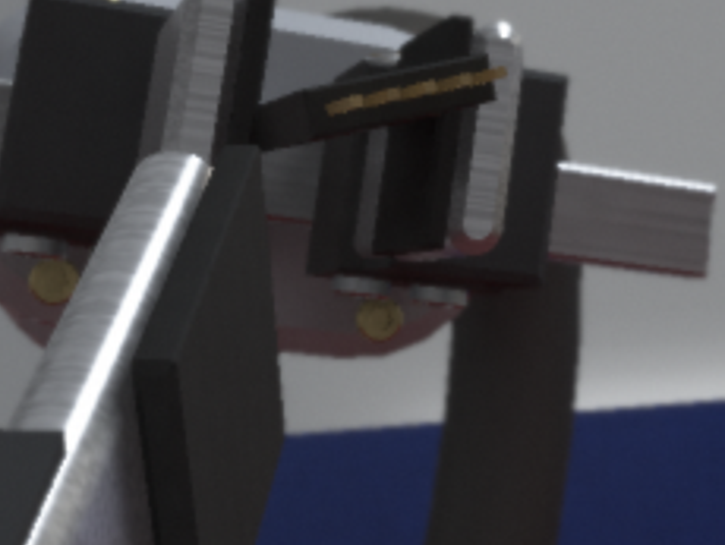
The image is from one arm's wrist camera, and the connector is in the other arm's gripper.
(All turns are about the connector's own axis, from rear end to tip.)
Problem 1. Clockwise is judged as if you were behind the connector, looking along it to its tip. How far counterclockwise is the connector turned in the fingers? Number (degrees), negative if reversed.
-20
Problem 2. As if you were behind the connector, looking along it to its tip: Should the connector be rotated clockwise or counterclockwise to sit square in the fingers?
counterclockwise
